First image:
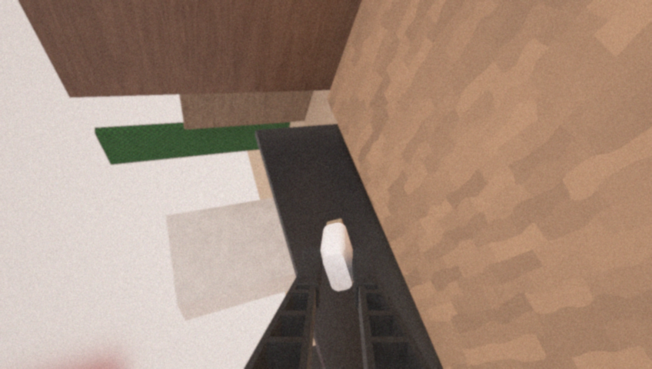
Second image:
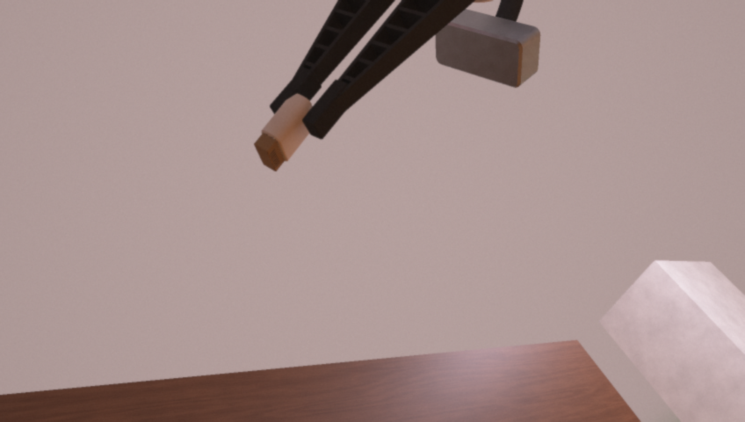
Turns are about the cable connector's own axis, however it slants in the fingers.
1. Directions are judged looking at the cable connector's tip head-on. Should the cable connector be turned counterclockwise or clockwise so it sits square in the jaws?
counterclockwise

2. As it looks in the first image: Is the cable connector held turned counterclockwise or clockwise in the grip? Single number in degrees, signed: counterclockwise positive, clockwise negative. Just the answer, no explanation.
+16.0

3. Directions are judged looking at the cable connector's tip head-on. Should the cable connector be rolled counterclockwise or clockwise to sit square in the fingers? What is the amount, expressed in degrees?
16.0 degrees counterclockwise
